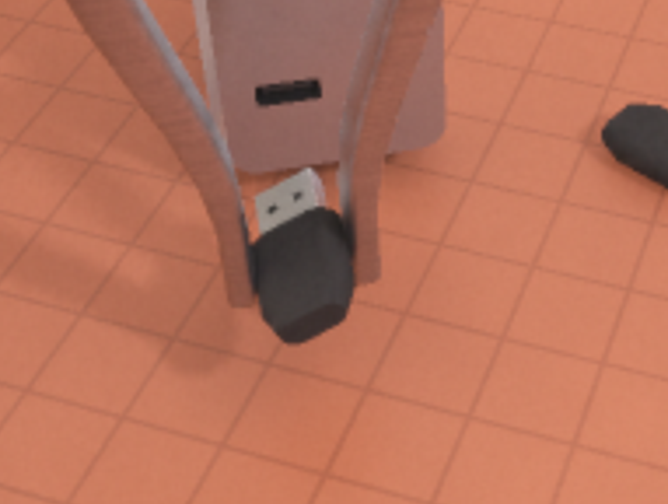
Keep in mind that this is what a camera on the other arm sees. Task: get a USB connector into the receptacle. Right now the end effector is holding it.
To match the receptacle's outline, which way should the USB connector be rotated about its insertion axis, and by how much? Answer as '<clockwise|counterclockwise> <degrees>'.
clockwise 26

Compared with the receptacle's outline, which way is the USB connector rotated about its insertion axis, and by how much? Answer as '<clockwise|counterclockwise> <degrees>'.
counterclockwise 26

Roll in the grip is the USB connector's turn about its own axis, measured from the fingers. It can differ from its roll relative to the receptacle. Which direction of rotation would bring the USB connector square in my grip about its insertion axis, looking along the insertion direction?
Clockwise

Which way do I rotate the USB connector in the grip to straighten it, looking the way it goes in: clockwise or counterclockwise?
clockwise

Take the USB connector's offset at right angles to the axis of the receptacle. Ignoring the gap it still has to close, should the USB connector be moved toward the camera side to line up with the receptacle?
Yes

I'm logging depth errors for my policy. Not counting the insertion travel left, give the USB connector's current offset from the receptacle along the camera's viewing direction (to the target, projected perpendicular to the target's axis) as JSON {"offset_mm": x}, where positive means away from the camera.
{"offset_mm": 2}

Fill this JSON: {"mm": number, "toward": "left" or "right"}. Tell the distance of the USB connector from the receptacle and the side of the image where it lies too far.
{"mm": 4, "toward": "left"}

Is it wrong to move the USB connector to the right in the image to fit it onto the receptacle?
No

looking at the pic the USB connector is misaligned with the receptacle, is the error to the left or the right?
to the left
